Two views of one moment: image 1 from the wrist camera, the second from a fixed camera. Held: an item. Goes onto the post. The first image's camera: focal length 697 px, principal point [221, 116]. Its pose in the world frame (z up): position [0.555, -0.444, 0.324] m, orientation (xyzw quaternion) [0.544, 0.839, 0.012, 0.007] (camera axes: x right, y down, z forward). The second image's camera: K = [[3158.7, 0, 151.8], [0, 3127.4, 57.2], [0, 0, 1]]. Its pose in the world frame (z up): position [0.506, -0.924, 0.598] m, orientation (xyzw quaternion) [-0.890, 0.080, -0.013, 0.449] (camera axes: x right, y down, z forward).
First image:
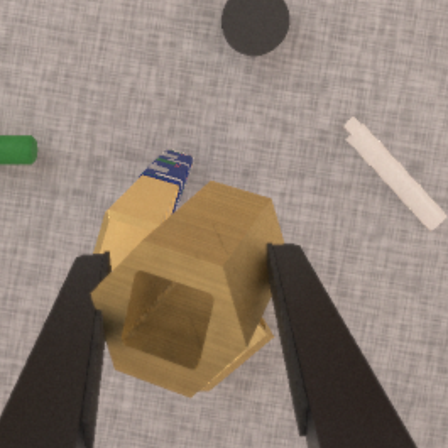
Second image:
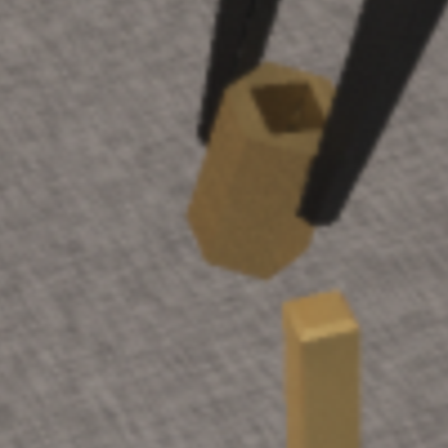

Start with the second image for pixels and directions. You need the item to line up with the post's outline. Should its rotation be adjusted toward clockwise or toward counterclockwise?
It should be adjusted toward clockwise.
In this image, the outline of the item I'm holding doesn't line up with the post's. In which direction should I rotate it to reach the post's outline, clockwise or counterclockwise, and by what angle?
Clockwise, 2°.
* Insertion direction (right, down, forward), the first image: [0.00, -0.03, 1.00]
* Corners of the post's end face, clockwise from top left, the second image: [287, 299], [336, 288], [354, 320], [304, 331]
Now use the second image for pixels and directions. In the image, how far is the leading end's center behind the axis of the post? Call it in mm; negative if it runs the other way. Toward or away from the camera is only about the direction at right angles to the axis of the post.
17.2
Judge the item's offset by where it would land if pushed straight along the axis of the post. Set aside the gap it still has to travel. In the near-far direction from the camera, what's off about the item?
It's too far from the camera.
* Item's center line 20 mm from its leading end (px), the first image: [201, 275]
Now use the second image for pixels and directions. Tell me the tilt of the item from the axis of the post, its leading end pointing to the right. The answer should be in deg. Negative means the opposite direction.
-14
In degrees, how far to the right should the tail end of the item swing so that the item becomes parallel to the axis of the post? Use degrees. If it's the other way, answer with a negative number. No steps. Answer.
-14
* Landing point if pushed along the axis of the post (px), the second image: [247, 257]
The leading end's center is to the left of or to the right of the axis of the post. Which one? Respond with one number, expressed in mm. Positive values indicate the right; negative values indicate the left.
-14.7
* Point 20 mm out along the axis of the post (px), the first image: [110, 269]
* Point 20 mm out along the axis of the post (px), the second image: [319, 234]
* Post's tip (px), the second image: [320, 309]
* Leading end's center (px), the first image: [229, 239]
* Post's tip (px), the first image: [124, 246]
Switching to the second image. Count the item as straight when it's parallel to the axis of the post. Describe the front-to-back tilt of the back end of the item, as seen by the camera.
Leaning toward the camera
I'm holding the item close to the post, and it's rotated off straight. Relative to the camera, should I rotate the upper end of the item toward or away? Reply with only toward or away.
away
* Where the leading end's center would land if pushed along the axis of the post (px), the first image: [228, 233]
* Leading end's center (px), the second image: [246, 234]
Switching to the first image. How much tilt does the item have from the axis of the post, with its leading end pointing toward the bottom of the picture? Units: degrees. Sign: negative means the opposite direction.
-7
